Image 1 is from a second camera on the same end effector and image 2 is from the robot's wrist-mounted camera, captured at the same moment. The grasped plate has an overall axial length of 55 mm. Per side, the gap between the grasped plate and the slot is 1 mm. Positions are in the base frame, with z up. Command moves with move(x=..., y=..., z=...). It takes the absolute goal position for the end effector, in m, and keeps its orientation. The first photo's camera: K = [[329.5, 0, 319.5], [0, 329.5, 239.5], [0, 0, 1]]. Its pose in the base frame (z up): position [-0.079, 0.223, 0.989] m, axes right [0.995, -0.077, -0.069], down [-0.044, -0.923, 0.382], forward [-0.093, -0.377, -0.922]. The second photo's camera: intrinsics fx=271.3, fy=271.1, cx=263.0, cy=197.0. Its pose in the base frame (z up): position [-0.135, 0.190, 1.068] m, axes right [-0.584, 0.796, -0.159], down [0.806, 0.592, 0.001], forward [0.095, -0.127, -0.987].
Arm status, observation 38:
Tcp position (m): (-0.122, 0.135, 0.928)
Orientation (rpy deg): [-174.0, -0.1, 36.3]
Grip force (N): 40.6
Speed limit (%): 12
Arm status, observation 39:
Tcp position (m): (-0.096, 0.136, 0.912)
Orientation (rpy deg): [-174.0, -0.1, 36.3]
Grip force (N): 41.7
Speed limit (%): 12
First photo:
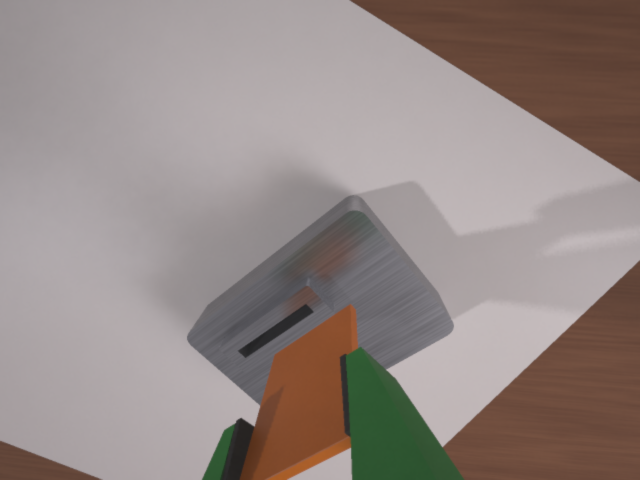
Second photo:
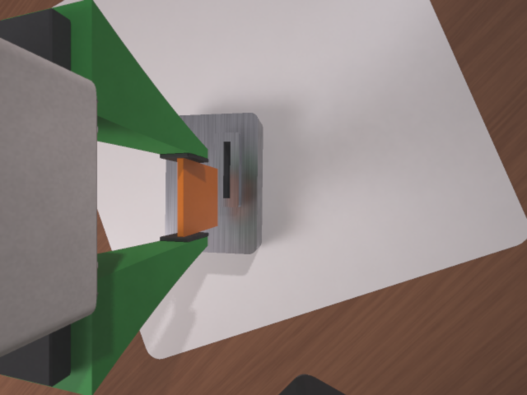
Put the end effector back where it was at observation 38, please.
move(x=-0.122, y=0.135, z=0.928)
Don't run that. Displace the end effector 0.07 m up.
move(x=-0.096, y=0.136, z=0.982)
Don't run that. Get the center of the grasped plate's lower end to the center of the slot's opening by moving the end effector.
move(x=-0.116, y=0.127, z=0.900)
